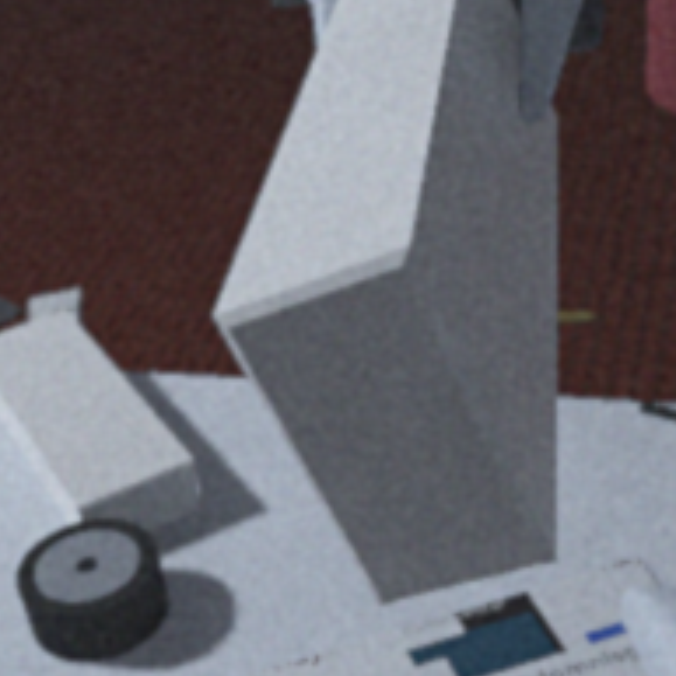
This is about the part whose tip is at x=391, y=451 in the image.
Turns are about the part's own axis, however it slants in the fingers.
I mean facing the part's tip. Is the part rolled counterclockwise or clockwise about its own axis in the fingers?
Counterclockwise
